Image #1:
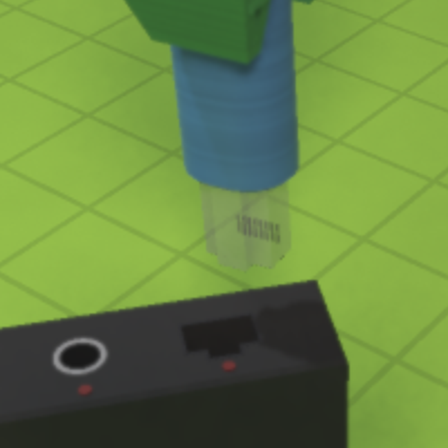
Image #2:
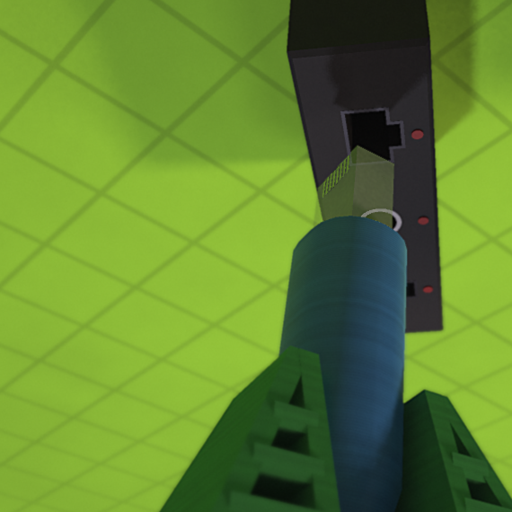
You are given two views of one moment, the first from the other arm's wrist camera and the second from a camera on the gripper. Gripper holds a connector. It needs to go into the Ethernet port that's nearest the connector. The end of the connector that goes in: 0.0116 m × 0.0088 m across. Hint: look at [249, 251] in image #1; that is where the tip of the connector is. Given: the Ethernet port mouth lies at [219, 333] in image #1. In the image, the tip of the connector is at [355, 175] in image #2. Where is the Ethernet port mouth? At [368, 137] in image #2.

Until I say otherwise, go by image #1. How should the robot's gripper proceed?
Swing the connector's back end 4° to the near side, pivoting on its tip. Roll it 39° counterclockwise, as seen from its back end. Shift the connector 5.8 mm left and 2.6 mm to the near side. Then push it straight in.

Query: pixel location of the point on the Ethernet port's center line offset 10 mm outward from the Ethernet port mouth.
[215, 286]

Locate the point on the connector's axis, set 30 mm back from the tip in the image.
[234, 73]

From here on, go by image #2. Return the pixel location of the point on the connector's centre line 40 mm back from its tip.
[336, 413]

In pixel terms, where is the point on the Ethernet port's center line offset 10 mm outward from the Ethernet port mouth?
[369, 179]

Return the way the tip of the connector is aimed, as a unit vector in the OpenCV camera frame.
[0.07, -0.76, 0.64]

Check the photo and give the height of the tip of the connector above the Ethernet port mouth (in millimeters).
14.5 mm

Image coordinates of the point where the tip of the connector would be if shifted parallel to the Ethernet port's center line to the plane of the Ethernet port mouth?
[354, 112]

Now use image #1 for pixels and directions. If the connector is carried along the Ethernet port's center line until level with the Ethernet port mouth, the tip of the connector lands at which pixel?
[253, 321]

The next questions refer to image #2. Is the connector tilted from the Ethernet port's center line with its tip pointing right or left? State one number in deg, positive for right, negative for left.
4
